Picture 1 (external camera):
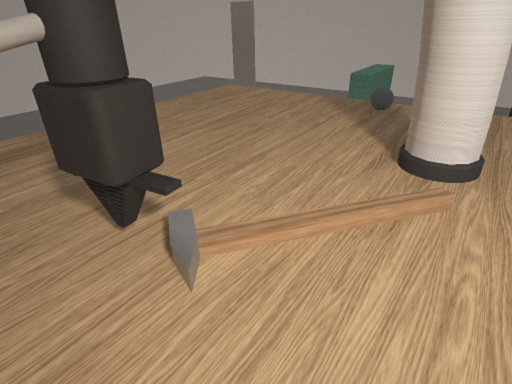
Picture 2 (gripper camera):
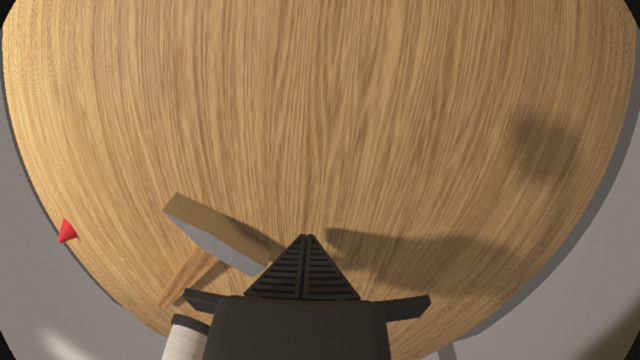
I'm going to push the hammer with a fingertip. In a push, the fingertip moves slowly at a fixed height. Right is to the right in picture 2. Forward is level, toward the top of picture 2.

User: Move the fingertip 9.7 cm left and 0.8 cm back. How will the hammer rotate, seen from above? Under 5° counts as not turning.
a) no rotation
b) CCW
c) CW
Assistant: b
